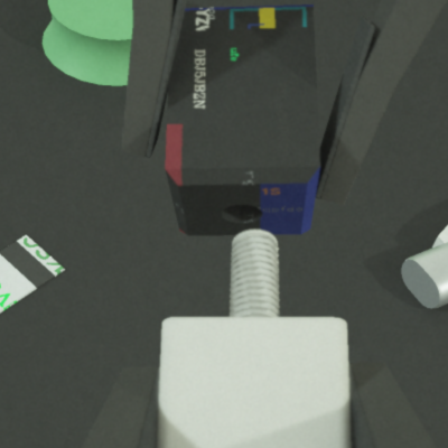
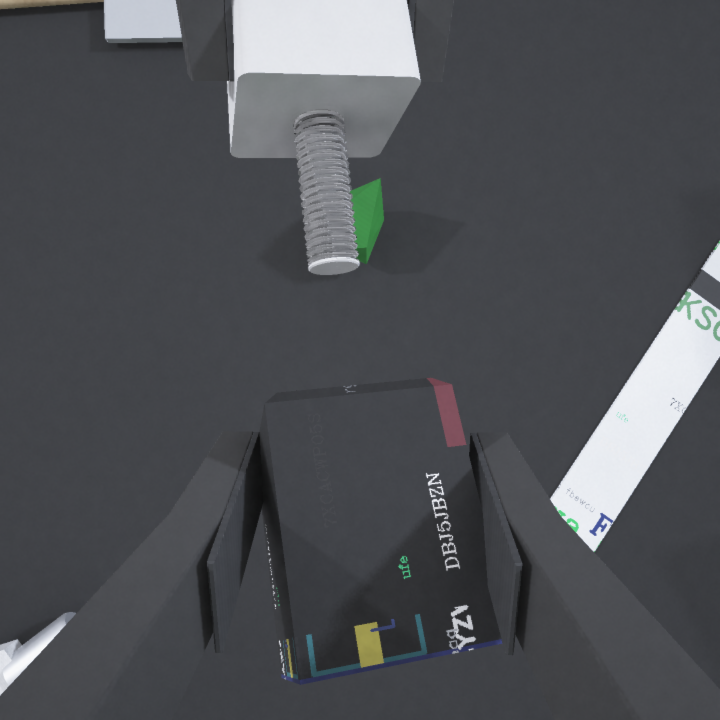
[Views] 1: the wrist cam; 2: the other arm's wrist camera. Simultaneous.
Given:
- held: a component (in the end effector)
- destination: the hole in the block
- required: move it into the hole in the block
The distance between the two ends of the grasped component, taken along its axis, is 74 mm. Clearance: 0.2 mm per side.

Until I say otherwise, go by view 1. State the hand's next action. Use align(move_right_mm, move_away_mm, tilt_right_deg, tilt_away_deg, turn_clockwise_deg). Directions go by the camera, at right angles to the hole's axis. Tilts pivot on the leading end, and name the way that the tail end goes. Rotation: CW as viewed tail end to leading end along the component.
align(-2.3, 21.0, 1, 15, 0)
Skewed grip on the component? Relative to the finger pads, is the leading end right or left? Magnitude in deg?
right, 1°
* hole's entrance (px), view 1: (242, 214)
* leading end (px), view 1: (254, 243)
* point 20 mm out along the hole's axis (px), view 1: (242, 307)
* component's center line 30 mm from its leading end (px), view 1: (254, 403)
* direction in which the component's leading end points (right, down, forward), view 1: [0.04, -0.82, 0.57]
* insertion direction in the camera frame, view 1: [0.01, -0.94, 0.34]
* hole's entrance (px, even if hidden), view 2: (344, 411)
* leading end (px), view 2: (334, 268)
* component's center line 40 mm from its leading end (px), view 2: (307, 20)
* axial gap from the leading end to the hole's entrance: 0.016 m
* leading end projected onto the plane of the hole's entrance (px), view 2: (351, 365)
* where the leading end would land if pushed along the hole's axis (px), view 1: (254, 161)
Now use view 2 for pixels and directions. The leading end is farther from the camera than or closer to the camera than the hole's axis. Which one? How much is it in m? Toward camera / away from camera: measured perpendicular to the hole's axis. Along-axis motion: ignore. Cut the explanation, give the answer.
closer, 0.021 m
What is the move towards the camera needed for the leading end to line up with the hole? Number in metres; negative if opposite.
-0.021
